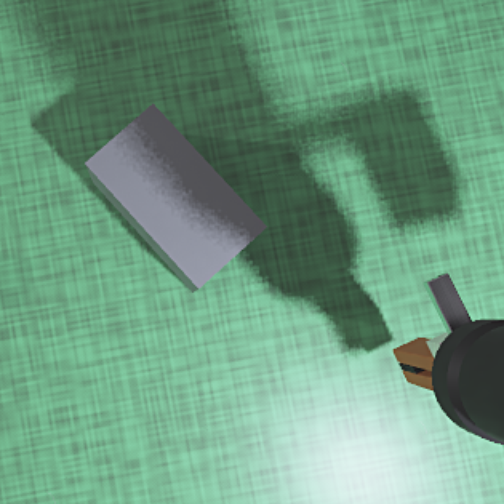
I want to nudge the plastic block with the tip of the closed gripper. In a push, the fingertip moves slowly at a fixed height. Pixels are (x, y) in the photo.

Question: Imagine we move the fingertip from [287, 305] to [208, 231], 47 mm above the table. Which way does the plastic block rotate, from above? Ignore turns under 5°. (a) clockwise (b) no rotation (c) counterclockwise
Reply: b
